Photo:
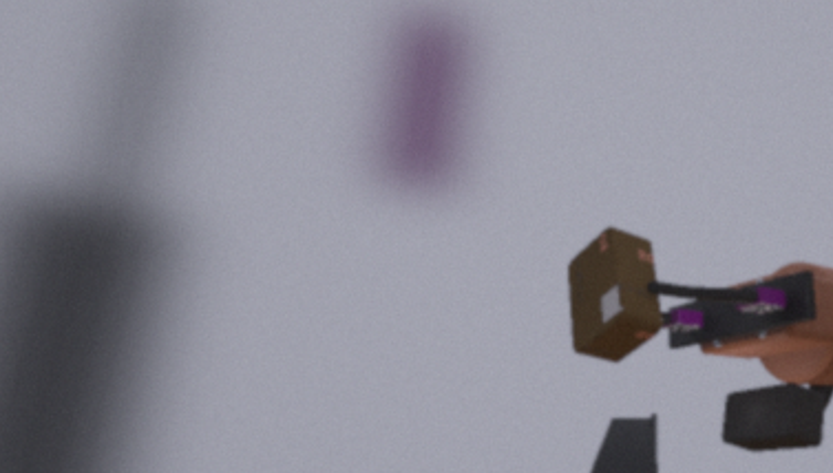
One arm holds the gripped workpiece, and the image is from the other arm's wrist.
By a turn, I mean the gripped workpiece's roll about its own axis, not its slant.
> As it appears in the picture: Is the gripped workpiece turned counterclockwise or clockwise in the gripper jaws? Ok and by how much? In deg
18° counterclockwise
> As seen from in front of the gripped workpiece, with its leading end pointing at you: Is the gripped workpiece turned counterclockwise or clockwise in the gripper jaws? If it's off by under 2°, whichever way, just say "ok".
counterclockwise
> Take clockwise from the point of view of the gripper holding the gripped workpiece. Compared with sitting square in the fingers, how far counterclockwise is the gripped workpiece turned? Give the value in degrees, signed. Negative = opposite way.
-18
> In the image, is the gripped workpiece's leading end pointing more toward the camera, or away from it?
toward
